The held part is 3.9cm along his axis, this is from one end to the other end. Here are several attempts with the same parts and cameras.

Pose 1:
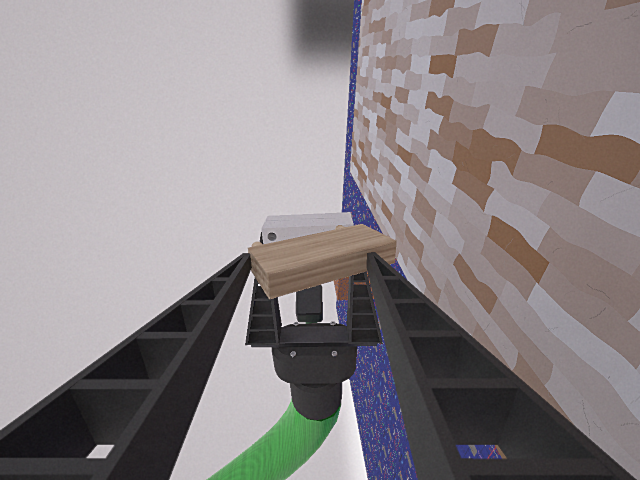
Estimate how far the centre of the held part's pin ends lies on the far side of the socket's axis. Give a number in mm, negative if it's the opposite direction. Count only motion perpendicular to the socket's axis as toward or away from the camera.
-12.7
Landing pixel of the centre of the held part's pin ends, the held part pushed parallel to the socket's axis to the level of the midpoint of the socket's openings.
(303, 215)

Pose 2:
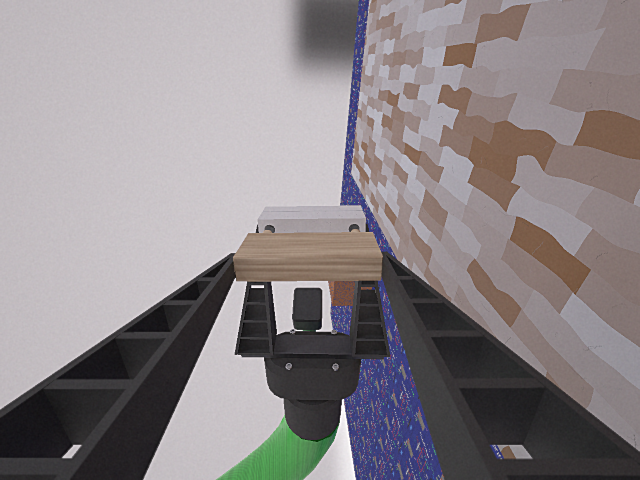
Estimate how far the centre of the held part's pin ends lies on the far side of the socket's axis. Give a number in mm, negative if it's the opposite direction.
0.0
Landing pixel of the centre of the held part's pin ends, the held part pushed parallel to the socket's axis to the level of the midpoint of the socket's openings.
(311, 229)

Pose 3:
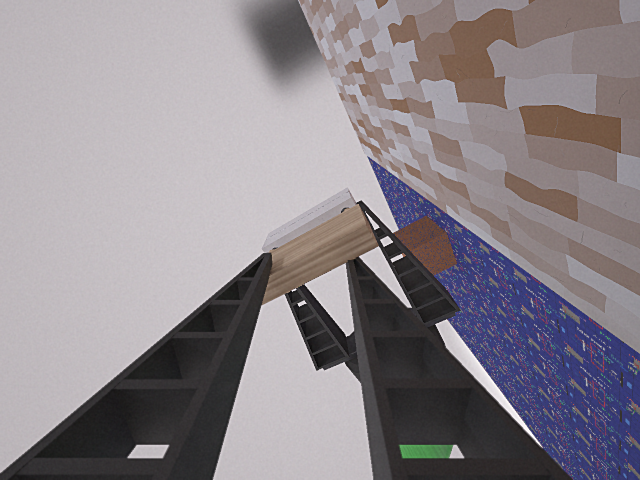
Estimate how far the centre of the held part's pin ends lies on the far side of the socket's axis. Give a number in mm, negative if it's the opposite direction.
-3.2
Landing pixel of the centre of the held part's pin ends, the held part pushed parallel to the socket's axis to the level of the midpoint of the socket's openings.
(310, 227)

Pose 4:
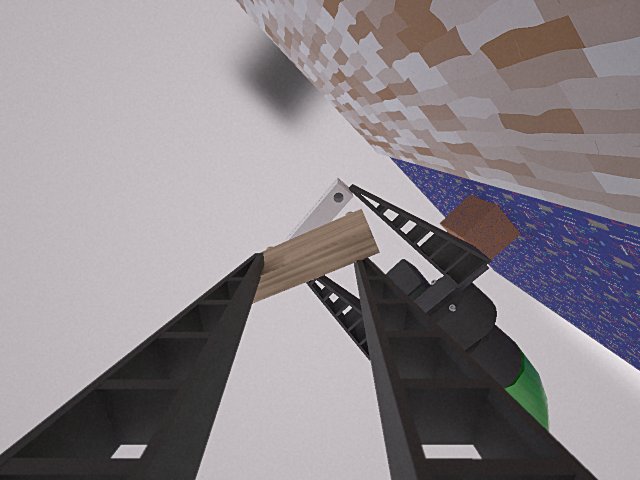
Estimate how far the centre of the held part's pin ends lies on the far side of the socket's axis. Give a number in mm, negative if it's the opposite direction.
-3.0
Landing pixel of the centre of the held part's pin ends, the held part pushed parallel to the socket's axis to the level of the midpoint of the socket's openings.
(313, 221)

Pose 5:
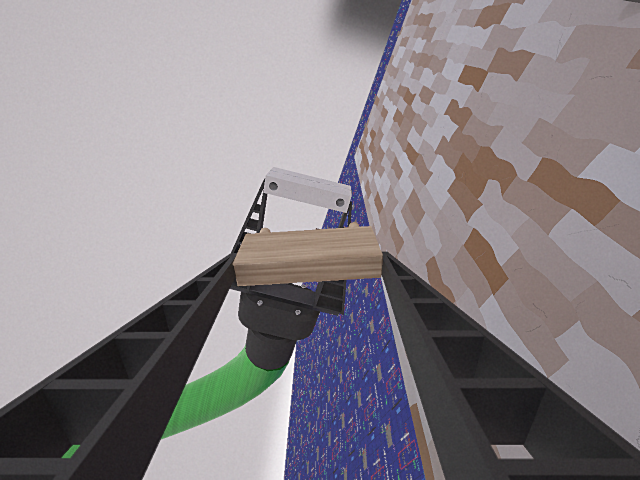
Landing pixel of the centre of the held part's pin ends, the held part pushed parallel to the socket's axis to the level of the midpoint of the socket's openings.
(317, 197)

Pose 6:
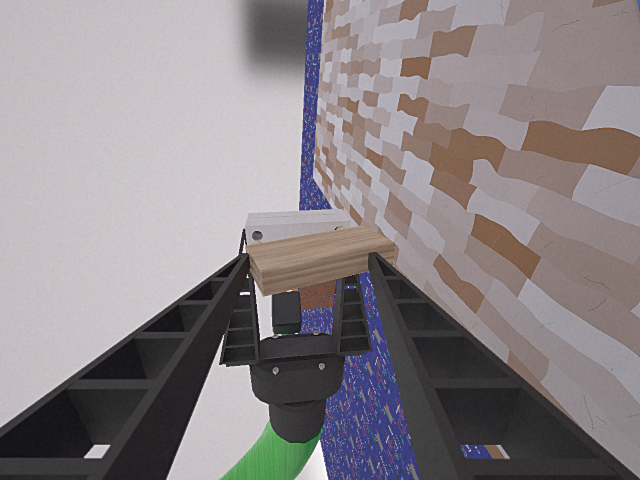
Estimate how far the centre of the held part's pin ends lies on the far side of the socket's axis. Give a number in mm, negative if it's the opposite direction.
-2.9
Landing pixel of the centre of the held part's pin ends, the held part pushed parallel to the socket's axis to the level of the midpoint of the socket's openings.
(298, 228)

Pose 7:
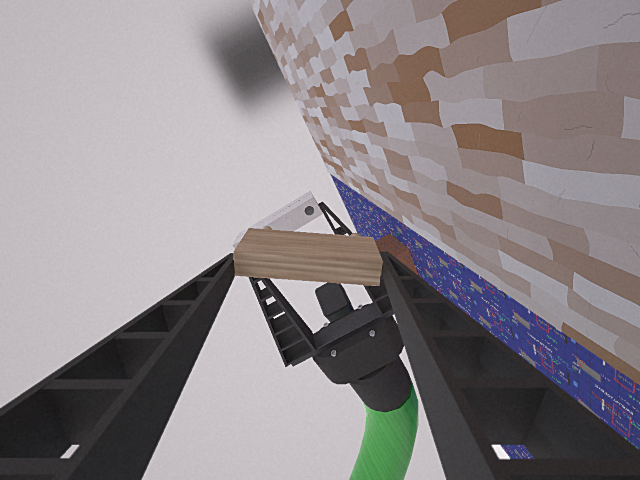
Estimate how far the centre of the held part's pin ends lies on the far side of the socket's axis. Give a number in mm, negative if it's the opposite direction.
-5.7
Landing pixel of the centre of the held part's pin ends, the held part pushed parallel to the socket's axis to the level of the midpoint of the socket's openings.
(307, 219)

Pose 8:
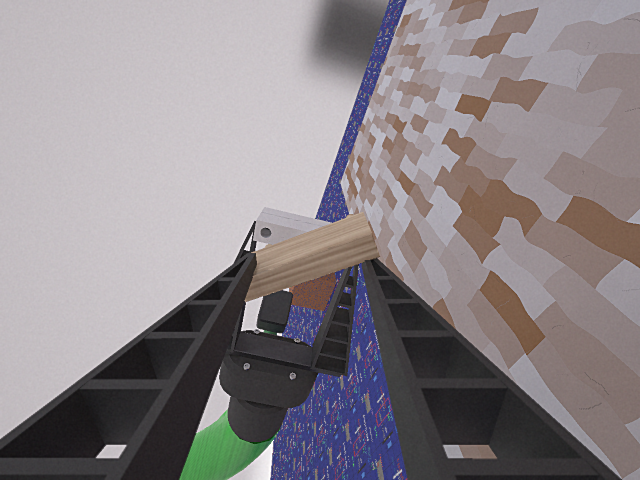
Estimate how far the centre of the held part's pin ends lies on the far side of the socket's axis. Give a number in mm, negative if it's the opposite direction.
-6.8
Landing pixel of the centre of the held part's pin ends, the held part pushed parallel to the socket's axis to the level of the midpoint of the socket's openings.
(309, 230)
